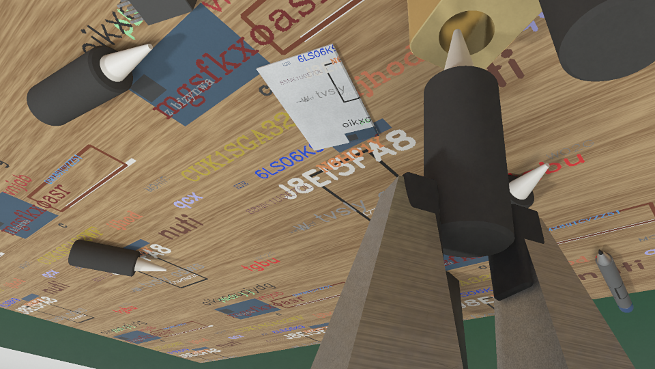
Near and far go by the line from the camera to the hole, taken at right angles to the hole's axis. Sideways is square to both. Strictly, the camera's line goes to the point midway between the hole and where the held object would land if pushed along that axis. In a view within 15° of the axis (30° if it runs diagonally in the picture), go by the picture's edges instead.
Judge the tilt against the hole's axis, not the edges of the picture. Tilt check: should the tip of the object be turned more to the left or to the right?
left
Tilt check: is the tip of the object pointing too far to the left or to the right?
right
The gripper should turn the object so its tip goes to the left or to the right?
So the tip goes to the left.
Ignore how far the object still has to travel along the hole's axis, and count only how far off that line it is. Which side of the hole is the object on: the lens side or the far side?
the lens side
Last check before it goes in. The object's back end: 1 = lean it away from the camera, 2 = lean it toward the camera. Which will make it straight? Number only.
2
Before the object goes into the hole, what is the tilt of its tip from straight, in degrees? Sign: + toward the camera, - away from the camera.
+4°
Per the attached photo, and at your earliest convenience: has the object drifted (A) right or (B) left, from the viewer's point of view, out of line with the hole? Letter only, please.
B
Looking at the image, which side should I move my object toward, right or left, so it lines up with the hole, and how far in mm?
Right, 2.5 mm
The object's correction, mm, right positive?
2.5 mm
